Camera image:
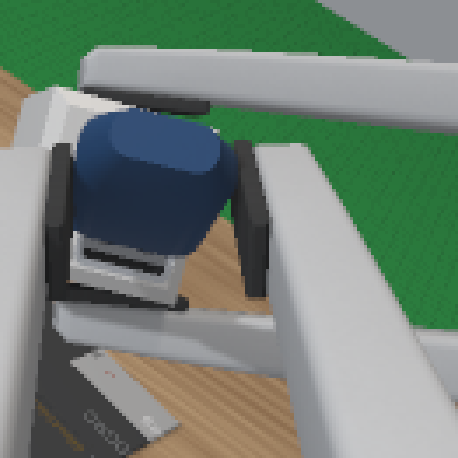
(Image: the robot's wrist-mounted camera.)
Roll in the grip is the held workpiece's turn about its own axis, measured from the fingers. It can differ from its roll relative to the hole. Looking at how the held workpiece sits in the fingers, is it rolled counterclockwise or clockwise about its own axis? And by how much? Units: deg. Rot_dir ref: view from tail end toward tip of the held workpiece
Clockwise, 13°
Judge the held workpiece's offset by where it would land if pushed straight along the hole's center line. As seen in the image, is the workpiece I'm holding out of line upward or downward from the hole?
upward
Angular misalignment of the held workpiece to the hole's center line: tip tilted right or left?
Right
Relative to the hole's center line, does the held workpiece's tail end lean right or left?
Left
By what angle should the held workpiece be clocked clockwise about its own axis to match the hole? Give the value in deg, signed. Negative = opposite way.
-1
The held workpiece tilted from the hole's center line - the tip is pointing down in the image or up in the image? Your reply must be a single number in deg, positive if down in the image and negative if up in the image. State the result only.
20
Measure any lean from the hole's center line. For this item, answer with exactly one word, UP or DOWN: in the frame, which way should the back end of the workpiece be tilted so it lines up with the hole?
DOWN
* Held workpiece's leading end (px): (125, 242)
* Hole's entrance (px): (126, 249)
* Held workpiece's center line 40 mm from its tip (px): (165, 141)
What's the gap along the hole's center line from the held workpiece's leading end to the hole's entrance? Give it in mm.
Can't tell exactly from nearly end-on: roughly 0 to 11 mm. A look from the side would help.
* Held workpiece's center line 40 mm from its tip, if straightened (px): (200, 271)
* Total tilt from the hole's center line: 21°
